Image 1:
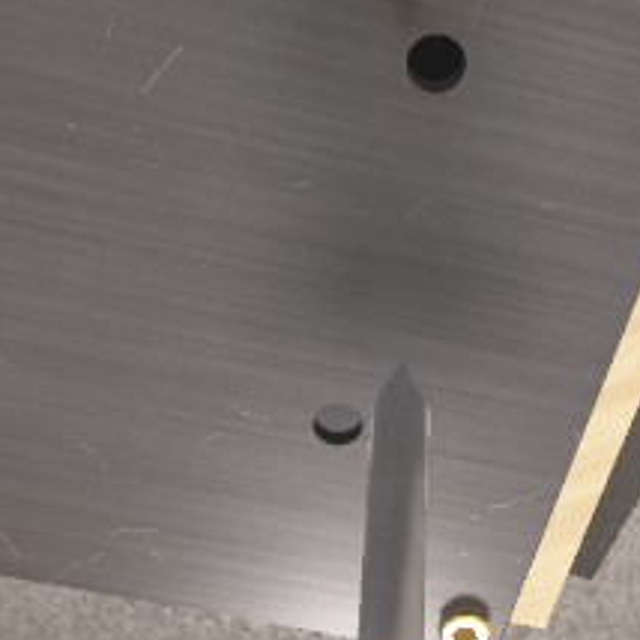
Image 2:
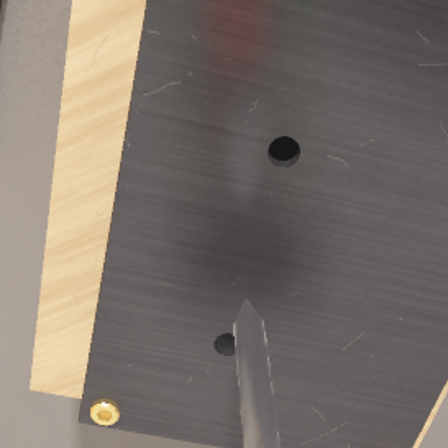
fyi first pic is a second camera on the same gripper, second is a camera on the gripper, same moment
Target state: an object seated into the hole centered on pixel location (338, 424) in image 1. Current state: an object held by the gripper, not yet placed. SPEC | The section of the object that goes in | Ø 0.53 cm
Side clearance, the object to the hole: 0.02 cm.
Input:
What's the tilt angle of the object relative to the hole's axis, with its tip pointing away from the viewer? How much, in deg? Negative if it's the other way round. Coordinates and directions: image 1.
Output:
-0.1
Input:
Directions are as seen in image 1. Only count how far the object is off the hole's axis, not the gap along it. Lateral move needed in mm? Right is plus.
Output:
-6.7 mm
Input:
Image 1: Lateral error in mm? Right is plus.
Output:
6.7 mm
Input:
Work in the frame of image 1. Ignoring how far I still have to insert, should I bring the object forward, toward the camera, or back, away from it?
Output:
I should bring it back.
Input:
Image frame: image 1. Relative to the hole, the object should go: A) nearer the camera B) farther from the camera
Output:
B
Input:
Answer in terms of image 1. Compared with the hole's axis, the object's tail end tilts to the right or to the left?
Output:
Left
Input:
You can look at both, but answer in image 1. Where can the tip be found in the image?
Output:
(402, 364)
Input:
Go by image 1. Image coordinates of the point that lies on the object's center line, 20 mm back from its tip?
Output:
(397, 492)
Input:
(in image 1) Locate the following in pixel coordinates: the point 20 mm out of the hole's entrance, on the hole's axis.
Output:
(335, 537)
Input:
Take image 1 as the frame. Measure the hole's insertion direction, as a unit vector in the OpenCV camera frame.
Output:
[-0.03, -0.68, 0.73]
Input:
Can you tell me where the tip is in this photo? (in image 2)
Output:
(246, 301)
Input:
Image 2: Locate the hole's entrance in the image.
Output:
(284, 152)
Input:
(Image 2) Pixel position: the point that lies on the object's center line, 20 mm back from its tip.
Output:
(253, 370)
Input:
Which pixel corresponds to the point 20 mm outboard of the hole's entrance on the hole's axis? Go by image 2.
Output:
(290, 206)
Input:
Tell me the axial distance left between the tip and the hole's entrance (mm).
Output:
17.6
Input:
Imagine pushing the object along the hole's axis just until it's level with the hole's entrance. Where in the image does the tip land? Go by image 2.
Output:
(244, 250)
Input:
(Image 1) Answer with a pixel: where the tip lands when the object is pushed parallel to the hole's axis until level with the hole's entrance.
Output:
(399, 271)
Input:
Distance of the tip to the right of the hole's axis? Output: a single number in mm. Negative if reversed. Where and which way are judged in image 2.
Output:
-8.4
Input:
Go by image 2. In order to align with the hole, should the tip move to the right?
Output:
Yes
